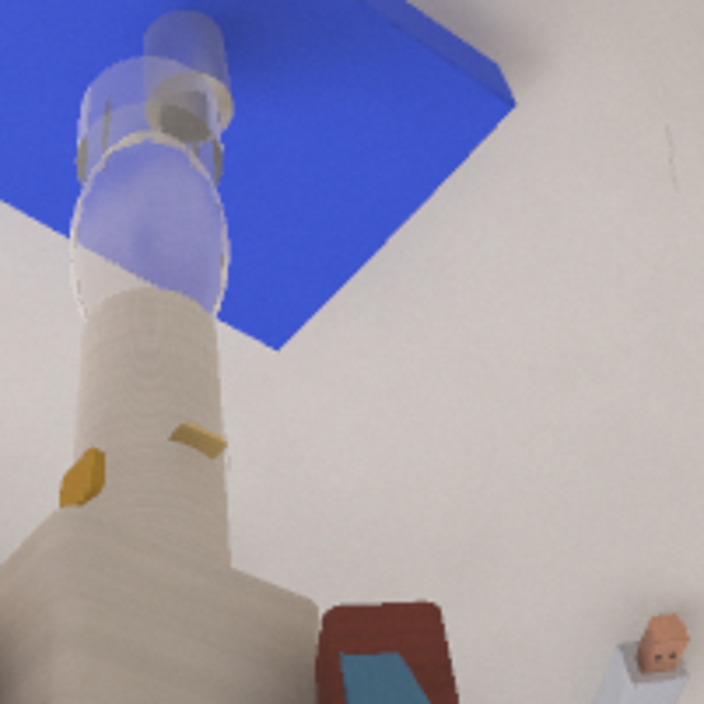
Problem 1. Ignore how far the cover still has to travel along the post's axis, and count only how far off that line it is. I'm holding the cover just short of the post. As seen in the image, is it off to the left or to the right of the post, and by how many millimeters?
To the left, 4.8 mm

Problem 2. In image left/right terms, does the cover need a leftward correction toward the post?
No

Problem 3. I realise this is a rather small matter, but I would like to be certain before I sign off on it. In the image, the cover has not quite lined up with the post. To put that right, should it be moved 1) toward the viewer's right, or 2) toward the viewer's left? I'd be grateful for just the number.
1

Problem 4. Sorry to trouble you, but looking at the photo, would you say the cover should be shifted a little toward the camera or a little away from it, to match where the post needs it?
away

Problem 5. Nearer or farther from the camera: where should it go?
farther

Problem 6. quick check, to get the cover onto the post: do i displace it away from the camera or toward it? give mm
away from the camera, 0.8 mm
